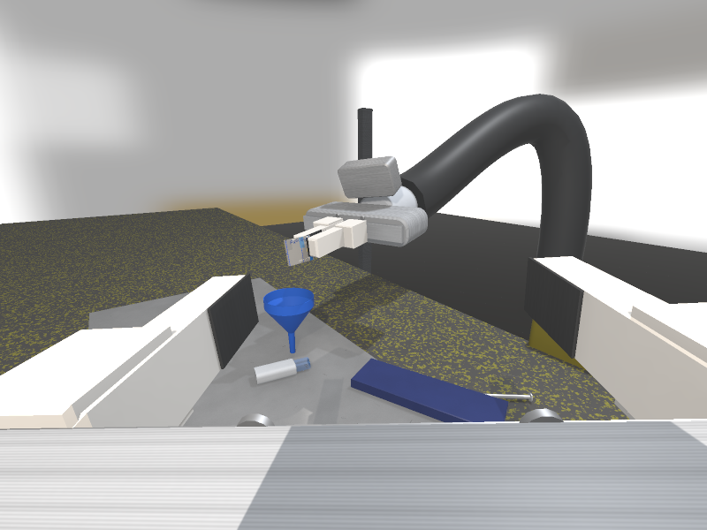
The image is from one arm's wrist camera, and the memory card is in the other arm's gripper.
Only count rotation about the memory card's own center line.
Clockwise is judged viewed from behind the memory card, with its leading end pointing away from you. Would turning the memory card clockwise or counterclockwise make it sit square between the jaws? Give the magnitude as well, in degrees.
11° counterclockwise
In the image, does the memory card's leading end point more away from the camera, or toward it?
Toward
